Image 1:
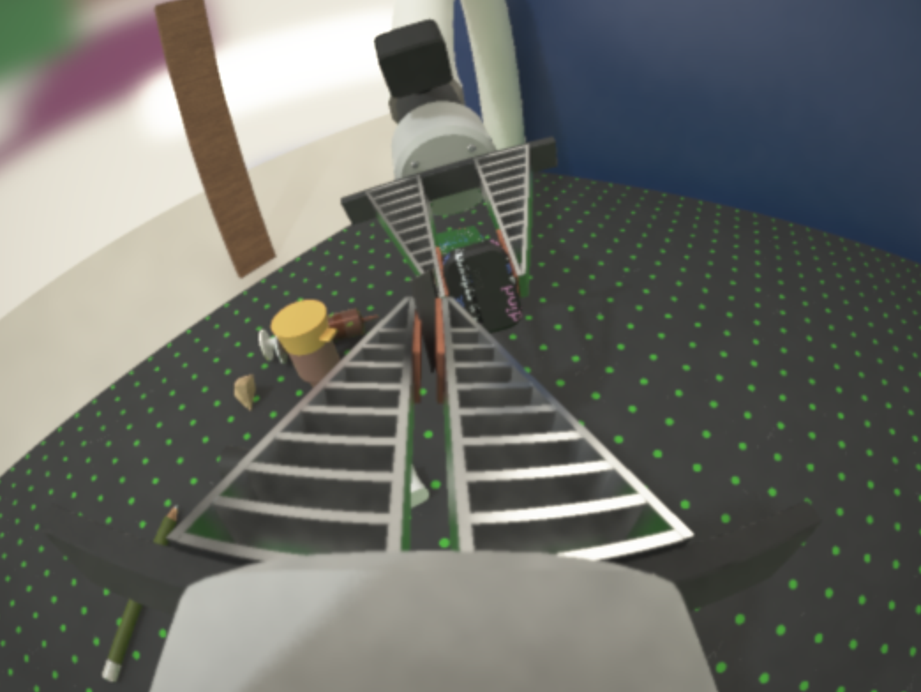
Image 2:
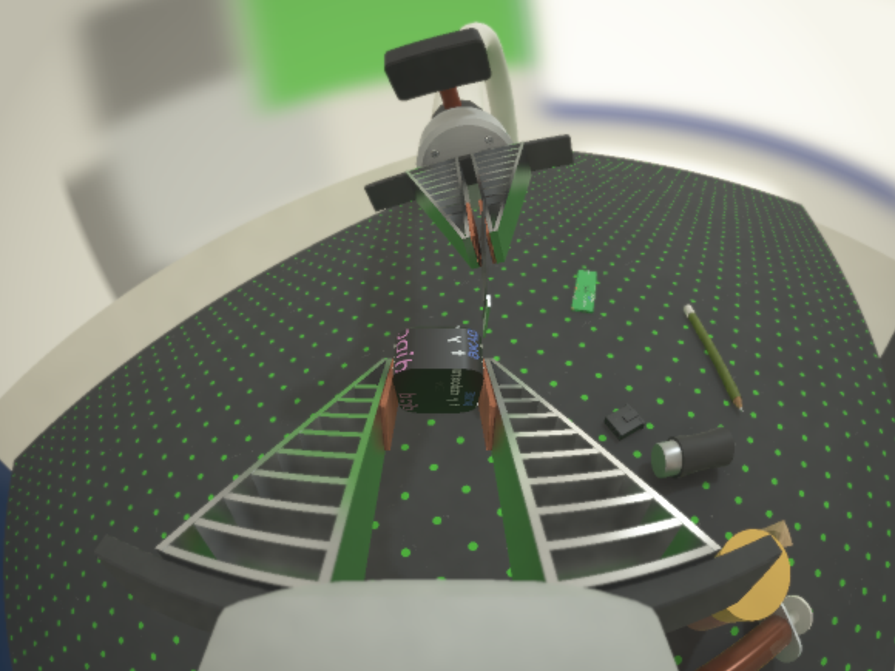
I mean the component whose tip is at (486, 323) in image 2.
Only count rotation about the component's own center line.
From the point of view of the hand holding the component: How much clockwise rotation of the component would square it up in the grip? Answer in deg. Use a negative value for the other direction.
13

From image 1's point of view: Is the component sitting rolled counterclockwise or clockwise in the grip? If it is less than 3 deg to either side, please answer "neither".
counterclockwise

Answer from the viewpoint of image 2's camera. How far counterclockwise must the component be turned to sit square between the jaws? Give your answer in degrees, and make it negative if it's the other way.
13

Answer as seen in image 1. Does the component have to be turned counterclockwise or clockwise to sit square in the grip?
clockwise
